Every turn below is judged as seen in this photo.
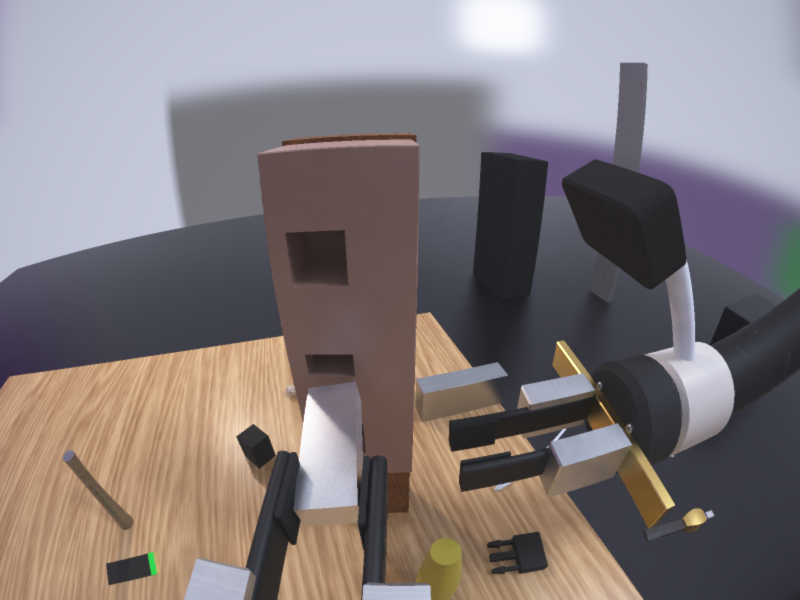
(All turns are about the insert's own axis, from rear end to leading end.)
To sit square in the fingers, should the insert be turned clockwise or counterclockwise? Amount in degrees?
clockwise, 8°

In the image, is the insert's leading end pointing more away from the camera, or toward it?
away
